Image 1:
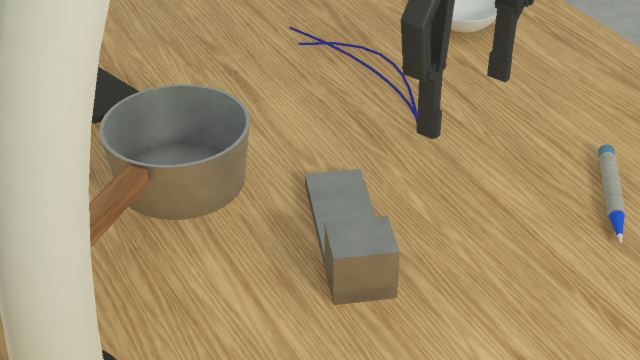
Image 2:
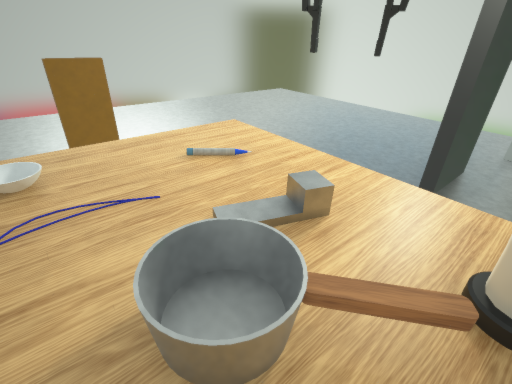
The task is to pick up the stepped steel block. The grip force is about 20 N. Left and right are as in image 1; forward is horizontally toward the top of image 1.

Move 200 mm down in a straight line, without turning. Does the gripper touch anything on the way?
No
